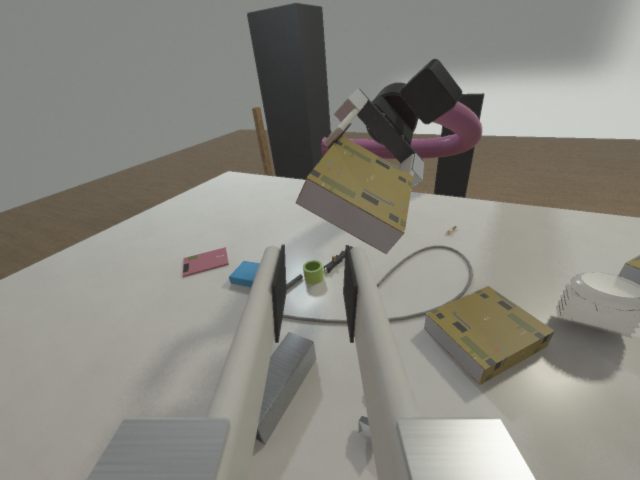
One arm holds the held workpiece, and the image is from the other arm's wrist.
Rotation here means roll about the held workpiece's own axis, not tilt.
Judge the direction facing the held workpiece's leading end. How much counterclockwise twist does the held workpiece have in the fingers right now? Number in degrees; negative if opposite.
17
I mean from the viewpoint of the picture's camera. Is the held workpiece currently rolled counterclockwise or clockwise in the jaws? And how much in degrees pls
Counterclockwise, 17°
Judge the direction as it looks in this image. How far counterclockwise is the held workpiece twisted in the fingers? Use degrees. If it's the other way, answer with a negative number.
17
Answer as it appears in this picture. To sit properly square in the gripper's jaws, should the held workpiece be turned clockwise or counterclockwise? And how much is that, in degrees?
Clockwise, 17°
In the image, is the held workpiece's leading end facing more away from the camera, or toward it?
Toward
